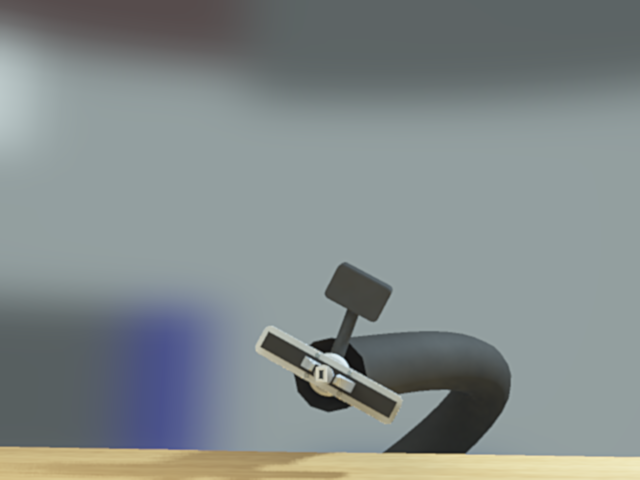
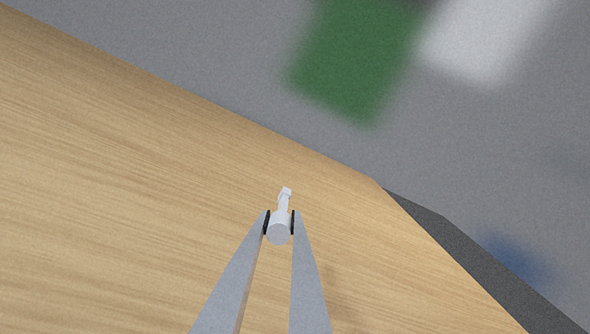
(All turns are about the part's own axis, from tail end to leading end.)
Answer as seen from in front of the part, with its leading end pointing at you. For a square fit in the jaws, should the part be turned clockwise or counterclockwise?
clockwise
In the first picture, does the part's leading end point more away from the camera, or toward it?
toward
